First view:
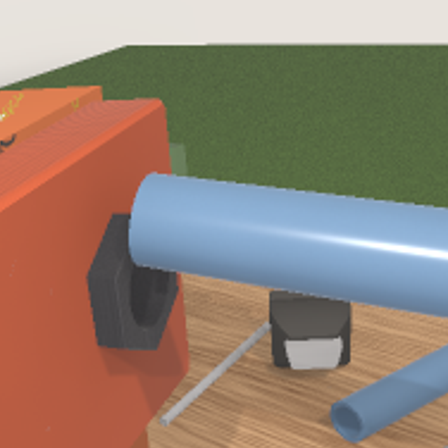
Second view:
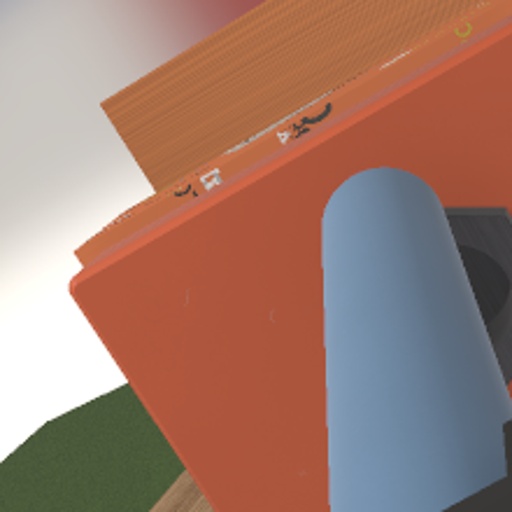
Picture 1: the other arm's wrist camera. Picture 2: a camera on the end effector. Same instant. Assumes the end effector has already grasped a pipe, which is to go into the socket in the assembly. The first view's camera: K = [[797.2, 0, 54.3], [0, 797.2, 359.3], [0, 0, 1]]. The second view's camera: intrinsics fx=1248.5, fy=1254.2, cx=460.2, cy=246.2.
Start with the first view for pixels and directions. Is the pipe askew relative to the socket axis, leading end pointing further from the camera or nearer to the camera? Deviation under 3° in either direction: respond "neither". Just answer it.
nearer
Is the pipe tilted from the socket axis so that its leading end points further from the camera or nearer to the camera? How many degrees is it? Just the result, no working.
6.3° nearer
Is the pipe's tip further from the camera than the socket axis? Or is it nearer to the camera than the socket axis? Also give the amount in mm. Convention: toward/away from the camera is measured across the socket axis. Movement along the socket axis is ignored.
10.6 mm nearer
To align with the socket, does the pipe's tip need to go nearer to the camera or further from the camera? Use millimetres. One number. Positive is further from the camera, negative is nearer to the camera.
10.6
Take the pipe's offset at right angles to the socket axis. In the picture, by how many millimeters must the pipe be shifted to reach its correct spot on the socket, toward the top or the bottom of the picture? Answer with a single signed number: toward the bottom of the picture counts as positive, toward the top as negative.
+15.5 mm
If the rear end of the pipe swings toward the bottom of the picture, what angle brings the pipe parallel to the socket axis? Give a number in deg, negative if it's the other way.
-5.1
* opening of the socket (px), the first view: [150, 285]
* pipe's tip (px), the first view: [146, 219]
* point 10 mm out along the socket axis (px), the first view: [187, 288]
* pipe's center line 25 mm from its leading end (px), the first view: [253, 235]
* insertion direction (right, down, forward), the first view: [-0.85, -0.13, 0.52]
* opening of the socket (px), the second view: [452, 305]
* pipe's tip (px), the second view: [384, 227]
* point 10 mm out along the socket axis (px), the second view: [452, 322]
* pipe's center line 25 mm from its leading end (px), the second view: [393, 276]
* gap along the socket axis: 2.6 mm
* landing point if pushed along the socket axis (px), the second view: [385, 224]
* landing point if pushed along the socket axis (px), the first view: [136, 219]
